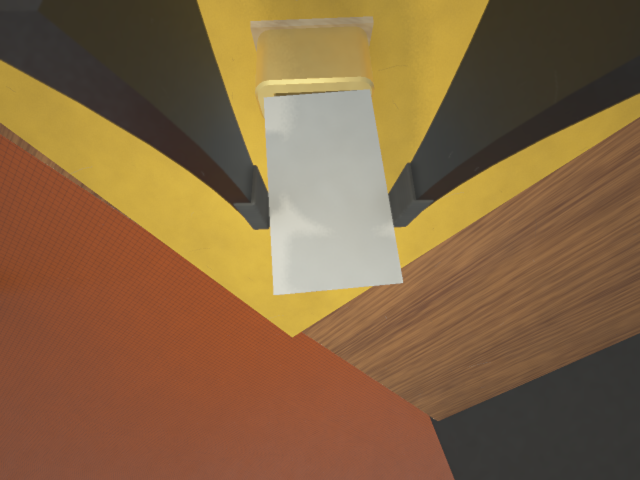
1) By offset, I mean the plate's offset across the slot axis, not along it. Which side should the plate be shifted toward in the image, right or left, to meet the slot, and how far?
Right, 1.3 mm
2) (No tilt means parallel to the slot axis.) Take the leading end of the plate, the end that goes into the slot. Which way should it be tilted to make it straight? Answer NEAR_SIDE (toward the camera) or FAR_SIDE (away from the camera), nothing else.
FAR_SIDE
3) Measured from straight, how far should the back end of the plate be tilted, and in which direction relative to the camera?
3°, toward the camera
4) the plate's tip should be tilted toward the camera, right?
no
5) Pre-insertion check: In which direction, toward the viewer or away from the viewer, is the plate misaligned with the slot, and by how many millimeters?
Toward the viewer, 17.0 mm
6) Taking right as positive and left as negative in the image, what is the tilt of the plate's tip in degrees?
-3°
